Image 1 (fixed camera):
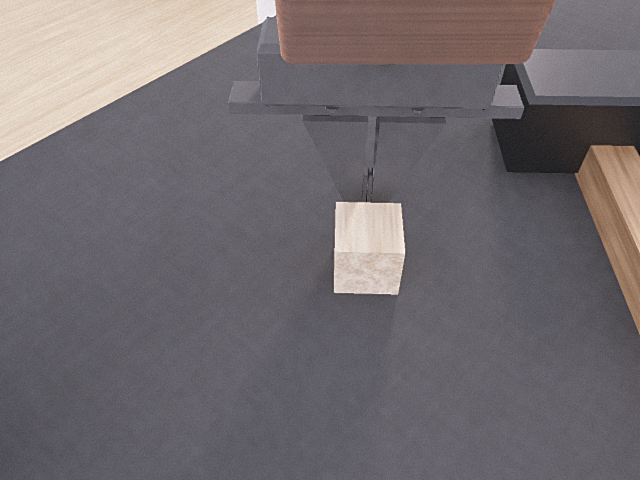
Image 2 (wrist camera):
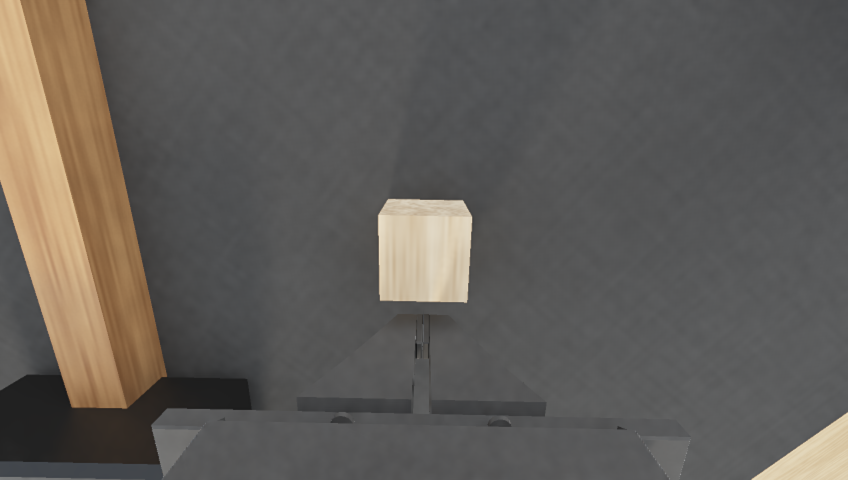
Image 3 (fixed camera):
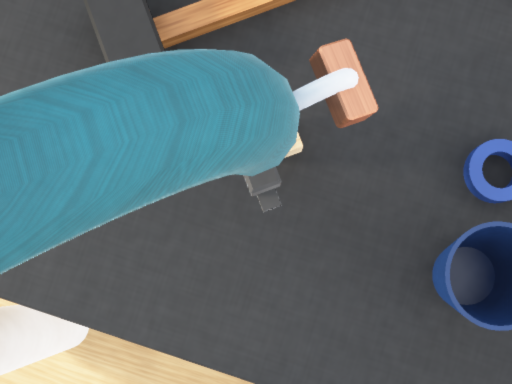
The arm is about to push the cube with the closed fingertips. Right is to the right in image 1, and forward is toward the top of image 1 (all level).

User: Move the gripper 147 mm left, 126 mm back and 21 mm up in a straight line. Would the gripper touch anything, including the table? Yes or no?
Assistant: Yes
